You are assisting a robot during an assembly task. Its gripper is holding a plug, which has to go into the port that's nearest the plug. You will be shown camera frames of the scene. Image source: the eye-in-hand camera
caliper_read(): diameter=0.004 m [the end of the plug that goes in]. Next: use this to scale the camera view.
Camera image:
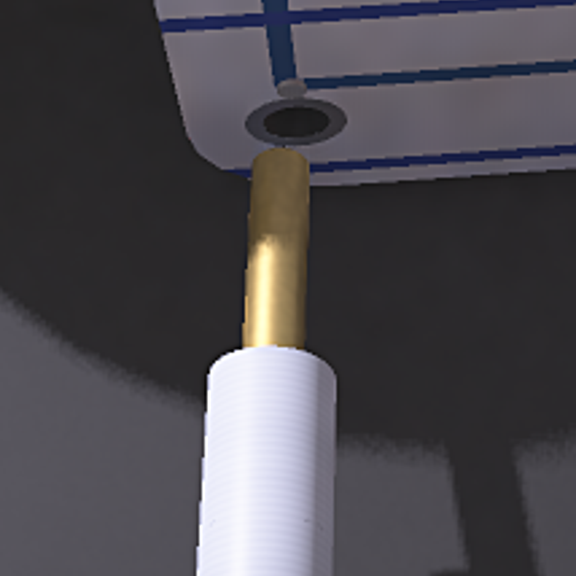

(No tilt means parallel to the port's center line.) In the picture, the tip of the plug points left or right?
right
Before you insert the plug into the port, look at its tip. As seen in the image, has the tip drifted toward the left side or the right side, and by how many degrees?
The right side, 4 degrees
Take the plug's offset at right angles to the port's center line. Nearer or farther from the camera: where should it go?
farther
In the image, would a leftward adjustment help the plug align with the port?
No
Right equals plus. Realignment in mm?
1 mm
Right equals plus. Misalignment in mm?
-1 mm
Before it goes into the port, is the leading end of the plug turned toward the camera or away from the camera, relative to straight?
away
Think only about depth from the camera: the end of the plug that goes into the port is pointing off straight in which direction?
Away from the camera
